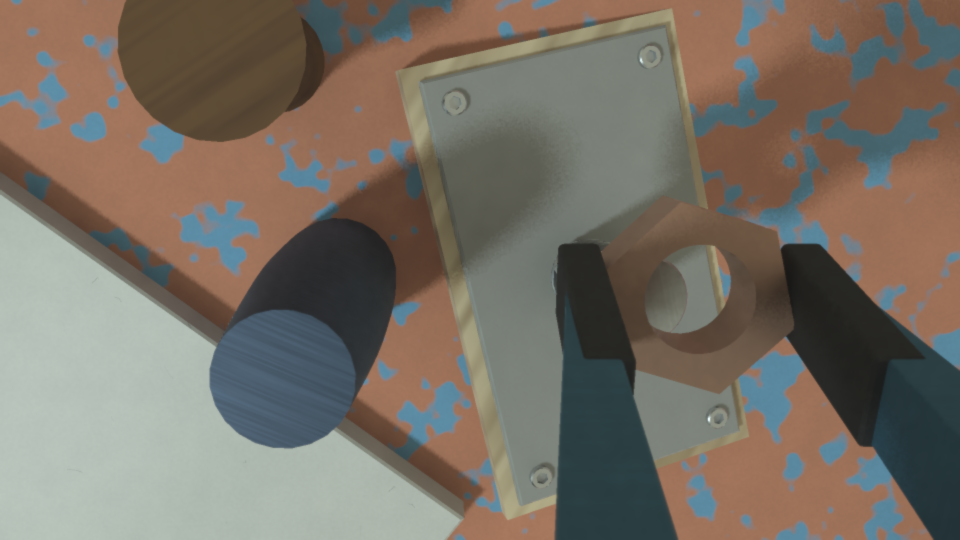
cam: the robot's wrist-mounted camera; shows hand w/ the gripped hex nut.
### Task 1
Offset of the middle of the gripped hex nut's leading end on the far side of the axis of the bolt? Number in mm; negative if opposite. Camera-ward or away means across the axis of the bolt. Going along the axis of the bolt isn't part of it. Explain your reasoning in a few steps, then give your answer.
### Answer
Leading end at (680, 283), bolt at (648, 300)
Gap along the axis ≈ 11.2 mm
Pushed straight on, it lands at (650, 274)
Its miss has a component of 7.7 px to the near side
Scale that way ≈ 5.19 px/mm
Offset = 7.7 / 5.19 = 1.5 mm
Final answer: -1.5
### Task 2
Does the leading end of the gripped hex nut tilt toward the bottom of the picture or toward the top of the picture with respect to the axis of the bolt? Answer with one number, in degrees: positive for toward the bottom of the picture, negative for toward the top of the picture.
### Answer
-6
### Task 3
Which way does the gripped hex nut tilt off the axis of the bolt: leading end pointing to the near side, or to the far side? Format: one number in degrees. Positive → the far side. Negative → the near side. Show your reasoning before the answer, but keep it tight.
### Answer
If it were straight, the gripped hex nut would be seen about 29° from end-on
It's seen about 16° from end-on
Its back end leans 29 - 16 = 13° to the near side, so its leading end points to the far side
Final answer: 13
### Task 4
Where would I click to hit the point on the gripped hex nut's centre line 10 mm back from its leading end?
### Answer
(694, 295)
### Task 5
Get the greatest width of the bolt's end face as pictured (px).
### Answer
83
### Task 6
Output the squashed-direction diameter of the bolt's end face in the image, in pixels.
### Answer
74
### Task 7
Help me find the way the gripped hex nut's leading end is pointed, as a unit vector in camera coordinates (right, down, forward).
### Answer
[0.00, -0.16, 0.99]
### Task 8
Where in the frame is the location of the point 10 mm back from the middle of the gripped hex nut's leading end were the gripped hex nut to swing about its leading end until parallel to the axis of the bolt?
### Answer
(710, 294)
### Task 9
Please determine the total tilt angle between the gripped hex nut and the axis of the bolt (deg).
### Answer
15
